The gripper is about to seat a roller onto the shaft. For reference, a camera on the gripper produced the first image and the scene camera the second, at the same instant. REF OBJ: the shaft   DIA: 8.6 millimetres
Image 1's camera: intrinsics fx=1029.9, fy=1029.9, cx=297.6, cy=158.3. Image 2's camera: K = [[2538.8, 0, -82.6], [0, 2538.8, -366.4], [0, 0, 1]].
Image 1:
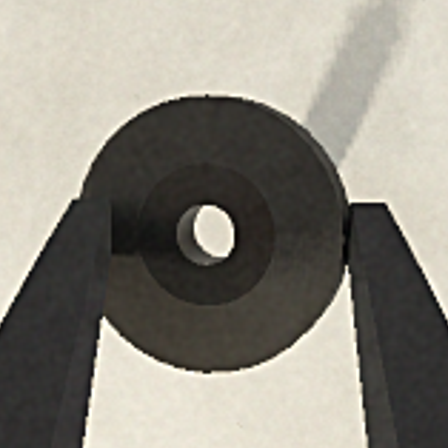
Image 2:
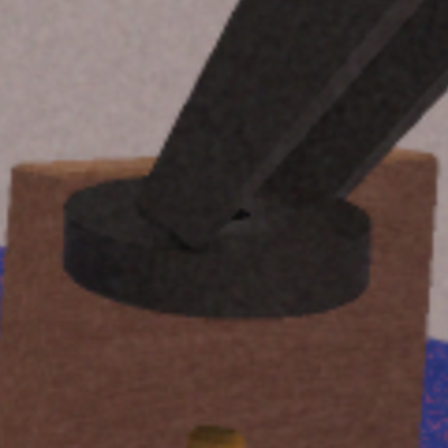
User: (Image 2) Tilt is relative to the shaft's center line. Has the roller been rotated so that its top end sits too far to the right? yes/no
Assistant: no
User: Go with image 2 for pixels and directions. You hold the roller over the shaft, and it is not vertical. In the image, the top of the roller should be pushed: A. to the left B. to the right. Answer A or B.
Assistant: B
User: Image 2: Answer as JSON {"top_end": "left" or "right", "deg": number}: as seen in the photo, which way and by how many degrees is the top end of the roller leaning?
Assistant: {"top_end": "left", "deg": 3}
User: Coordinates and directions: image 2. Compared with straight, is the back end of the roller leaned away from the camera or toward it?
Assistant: Toward the camera
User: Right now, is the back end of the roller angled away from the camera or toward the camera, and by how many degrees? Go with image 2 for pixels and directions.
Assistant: Toward the camera, 8 degrees
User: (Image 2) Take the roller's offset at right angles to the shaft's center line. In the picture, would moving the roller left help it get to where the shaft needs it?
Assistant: No
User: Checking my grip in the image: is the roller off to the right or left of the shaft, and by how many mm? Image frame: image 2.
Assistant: Left, 2.0 mm
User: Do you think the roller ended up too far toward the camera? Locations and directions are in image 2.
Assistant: Yes
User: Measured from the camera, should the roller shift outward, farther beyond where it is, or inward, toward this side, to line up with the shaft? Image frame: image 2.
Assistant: Outward
